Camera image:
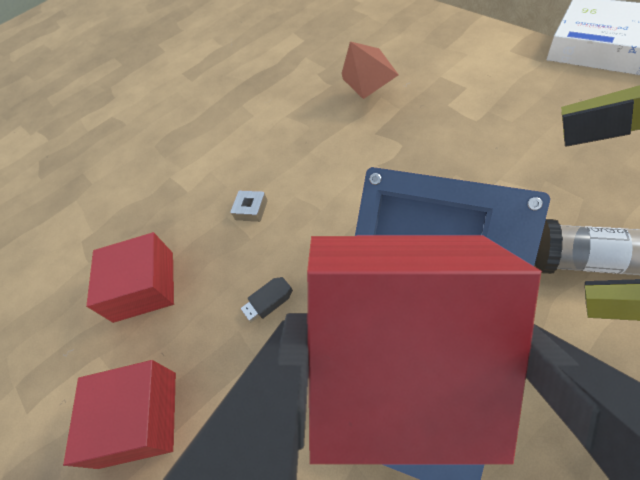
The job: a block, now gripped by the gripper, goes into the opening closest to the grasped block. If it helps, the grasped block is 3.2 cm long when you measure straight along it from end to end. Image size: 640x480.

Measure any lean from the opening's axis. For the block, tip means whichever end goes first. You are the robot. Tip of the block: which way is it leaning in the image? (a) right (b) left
b
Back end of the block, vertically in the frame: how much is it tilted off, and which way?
9°, down
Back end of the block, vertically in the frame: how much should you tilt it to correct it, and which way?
9°, up
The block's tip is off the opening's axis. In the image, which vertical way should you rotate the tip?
Down
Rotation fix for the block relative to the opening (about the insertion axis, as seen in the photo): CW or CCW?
CW
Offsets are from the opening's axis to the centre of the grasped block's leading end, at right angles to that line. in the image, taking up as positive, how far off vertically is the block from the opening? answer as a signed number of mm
-9 mm
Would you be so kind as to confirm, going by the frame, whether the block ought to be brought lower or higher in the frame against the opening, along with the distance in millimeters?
Higher, 9 mm
